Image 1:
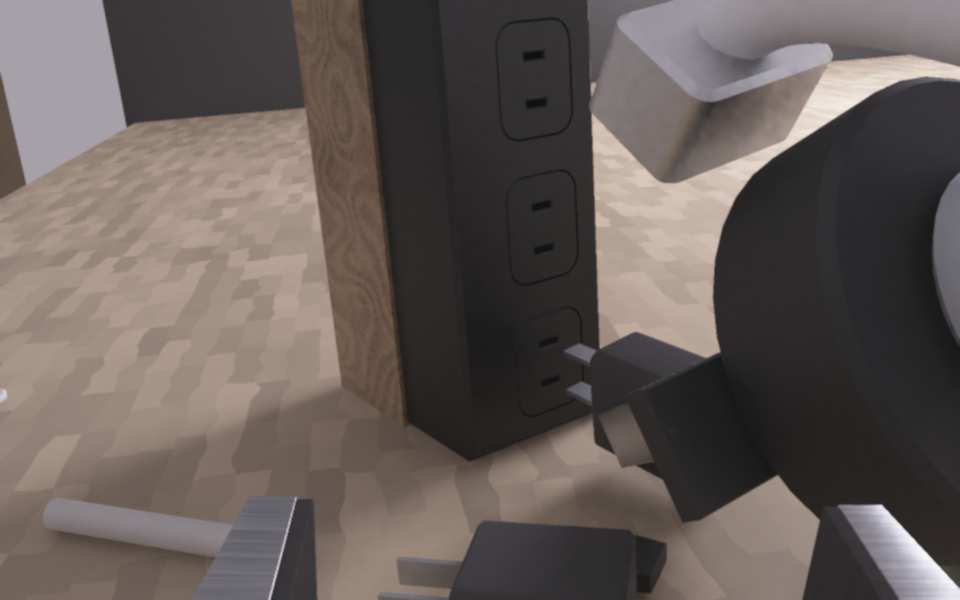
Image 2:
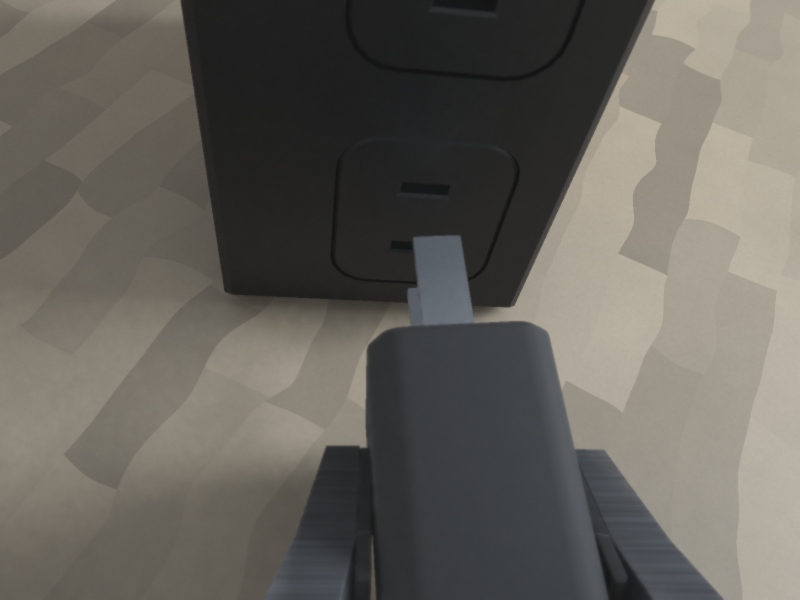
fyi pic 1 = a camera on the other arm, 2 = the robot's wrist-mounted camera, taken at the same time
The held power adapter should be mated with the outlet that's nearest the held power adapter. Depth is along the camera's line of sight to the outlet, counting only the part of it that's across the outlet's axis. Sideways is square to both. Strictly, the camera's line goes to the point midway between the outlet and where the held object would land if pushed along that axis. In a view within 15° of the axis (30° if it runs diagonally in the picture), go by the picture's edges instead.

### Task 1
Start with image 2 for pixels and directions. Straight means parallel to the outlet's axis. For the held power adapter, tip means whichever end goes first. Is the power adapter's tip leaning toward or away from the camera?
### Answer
It's leaning toward the camera.

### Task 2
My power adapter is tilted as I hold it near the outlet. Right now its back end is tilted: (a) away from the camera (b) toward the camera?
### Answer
a

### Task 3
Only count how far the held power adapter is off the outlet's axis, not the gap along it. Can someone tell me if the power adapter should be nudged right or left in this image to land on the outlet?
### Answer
It should be nudged left.

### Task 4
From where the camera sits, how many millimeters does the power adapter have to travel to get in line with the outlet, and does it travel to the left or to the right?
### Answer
2 mm, to the left

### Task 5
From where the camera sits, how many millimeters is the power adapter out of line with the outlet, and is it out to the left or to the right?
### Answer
2 mm, to the right

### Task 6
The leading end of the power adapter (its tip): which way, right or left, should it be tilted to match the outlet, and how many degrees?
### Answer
Right, 3°

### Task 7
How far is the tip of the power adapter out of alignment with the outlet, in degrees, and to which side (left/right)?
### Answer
3 degrees, left

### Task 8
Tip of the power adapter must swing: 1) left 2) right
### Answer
2

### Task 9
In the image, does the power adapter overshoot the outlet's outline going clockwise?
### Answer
No.

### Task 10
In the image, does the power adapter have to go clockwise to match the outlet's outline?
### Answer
Yes.
